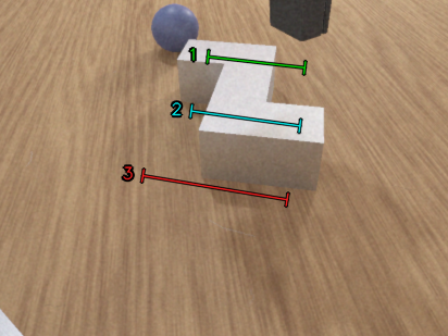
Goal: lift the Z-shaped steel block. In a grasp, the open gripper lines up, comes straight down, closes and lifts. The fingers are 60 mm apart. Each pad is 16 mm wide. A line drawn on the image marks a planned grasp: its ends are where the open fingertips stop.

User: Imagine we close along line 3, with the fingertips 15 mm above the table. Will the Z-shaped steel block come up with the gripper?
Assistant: No
